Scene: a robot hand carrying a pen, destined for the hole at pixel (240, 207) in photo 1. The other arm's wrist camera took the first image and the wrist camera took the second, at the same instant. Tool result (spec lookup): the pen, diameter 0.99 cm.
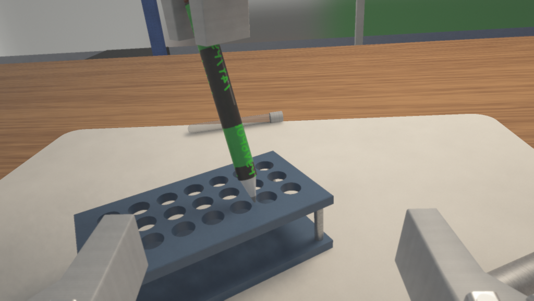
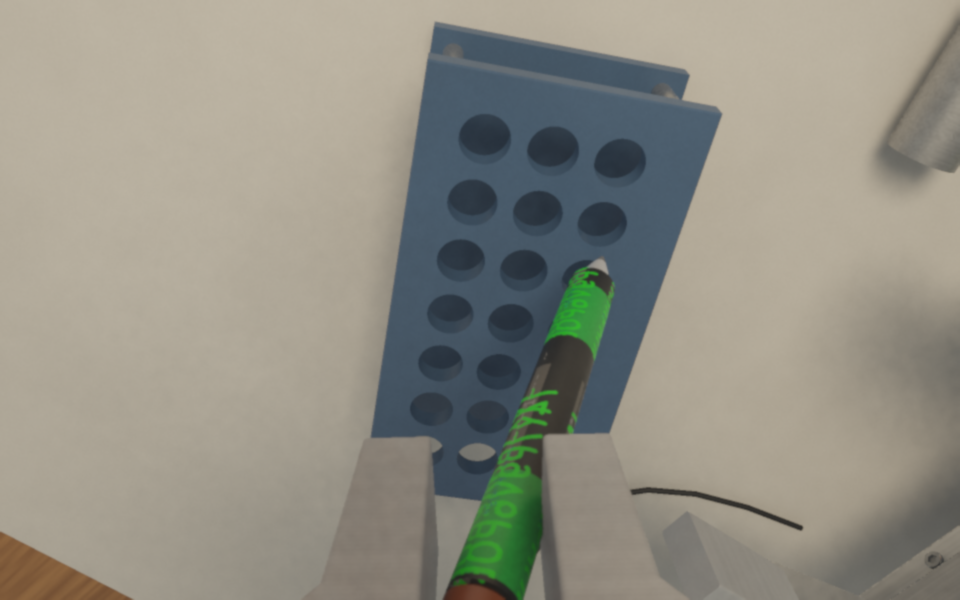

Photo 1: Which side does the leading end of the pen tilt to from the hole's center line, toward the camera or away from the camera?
Toward
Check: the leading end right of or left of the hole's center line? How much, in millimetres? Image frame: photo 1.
7.4 mm right
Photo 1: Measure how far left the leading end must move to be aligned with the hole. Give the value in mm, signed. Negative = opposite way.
7.4
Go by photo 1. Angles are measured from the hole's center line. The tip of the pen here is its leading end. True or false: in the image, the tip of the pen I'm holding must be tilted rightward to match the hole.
False
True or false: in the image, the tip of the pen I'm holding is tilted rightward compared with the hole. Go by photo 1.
True
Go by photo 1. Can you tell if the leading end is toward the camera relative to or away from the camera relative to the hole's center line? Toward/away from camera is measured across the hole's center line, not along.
Away
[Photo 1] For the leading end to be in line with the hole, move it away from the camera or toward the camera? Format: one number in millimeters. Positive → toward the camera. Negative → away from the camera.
1.0
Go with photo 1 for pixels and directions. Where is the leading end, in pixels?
x=254, y=202
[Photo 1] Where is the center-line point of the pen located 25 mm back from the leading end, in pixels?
x=241, y=155
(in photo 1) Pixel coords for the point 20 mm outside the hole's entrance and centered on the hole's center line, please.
x=236, y=172
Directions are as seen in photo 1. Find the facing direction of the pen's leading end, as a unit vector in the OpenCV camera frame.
[0.26, 0.94, 0.23]
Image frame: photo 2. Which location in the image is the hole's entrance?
x=585, y=280
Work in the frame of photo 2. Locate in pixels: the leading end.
x=602, y=258
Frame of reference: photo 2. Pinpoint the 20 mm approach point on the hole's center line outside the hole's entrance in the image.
x=596, y=327
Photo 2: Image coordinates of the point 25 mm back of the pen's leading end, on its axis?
x=582, y=314
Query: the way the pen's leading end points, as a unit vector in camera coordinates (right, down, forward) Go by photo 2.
[0.29, -0.50, 0.82]
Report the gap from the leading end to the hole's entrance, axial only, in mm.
1.2
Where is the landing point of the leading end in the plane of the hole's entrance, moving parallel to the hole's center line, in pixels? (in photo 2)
x=601, y=255
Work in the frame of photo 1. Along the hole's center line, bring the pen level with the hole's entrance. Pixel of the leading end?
x=255, y=204
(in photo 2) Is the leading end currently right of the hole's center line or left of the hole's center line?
Right
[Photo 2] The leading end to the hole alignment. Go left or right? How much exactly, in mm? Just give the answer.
5.0 mm left
